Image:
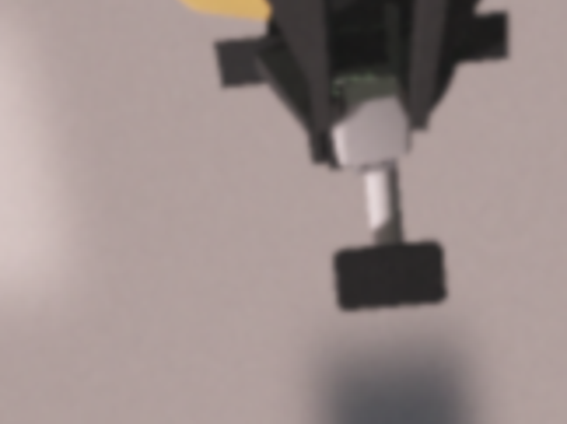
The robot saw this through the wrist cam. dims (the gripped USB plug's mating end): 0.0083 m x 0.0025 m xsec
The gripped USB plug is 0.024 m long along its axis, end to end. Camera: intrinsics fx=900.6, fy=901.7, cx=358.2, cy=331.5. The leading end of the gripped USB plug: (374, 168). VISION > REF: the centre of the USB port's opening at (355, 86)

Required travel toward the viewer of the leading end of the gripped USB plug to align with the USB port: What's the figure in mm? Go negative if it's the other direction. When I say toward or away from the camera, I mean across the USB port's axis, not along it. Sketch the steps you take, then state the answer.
Tip at (374, 168), USB port at (355, 86)
Gap along the axis ≈ 4.7 mm
Pushed straight in, it lands at (374, 181)
Its miss has a component of 95.9 px toward the viewer
Scale that way ≈ 4.04 px/mm
Offset = 95.9 / 4.04 = 23.7 mm
So: -23.7
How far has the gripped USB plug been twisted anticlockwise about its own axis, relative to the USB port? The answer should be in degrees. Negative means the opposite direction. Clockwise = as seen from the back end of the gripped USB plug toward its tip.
3
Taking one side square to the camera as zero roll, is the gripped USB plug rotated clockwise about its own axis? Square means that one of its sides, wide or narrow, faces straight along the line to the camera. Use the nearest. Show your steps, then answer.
Across its tip, its midline runs from (353, 172) to (394, 164)
Square to the camera, that would run from (353, 169) to (394, 167)
So it's rolled about 10° anticlockwise
So: no
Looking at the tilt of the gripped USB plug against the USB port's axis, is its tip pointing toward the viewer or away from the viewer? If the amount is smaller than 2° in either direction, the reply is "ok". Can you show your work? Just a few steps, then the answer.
If it were straight, the gripped USB plug would be seen about 33° from end-on
It's seen about 33° from end-on
Its back end leans 33 - 33 = 0°
So: ok
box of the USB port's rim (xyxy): [334, 78, 376, 93]
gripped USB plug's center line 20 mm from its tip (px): (371, 105)
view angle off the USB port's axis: 38°
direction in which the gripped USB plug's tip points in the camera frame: [0.04, 0.39, 0.92]
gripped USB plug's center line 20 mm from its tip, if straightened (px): (373, 104)
